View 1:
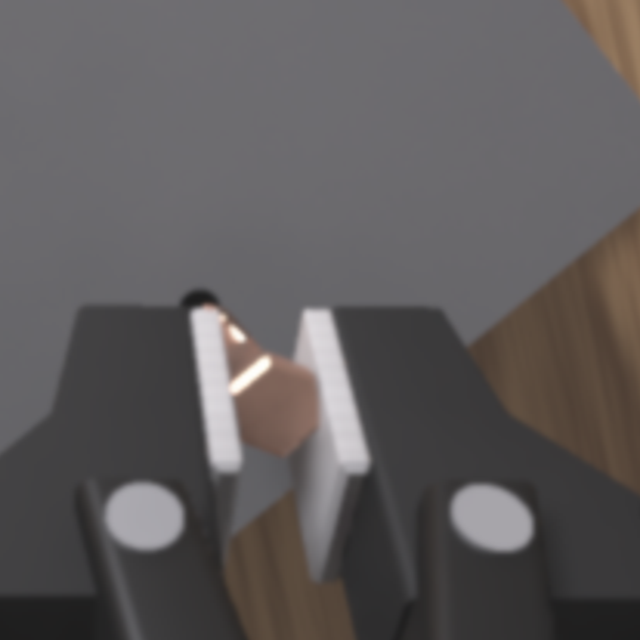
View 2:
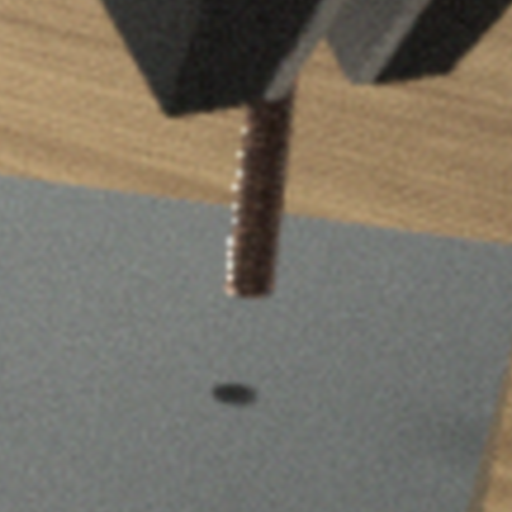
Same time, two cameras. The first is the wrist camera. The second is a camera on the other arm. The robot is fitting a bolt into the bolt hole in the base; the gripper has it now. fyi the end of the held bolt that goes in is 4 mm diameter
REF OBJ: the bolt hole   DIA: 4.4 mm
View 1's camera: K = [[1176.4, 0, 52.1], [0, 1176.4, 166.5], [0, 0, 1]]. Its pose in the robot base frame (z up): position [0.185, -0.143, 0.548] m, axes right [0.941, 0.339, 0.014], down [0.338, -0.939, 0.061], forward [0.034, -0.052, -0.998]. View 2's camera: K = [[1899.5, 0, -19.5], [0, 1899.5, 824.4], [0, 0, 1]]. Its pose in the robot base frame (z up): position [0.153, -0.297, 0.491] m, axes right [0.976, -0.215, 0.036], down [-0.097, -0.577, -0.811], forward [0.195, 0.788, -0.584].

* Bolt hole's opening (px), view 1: (199, 310)
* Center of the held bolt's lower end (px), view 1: (213, 325)
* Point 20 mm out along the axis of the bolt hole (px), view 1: (232, 352)
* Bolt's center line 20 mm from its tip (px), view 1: (250, 374)
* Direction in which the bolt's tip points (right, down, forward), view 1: [-0.01, -0.06, 1.00]
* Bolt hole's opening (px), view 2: (236, 394)
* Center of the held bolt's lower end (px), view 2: (249, 290)
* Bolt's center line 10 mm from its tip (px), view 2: (263, 163)
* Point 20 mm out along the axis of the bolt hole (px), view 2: (266, 147)
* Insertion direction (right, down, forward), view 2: [-0.04, 0.81, 0.58]
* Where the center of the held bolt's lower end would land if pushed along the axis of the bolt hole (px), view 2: (236, 393)
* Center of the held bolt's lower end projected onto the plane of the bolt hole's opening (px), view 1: (201, 308)
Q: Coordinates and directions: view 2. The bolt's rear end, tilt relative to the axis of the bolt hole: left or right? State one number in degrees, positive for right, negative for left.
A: -1
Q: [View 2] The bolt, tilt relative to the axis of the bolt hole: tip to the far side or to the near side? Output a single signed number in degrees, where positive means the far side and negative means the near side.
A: 0
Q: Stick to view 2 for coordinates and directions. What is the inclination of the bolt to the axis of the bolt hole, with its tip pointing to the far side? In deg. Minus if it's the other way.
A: 0
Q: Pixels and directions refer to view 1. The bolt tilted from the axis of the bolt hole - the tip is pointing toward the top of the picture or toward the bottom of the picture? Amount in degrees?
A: 0°
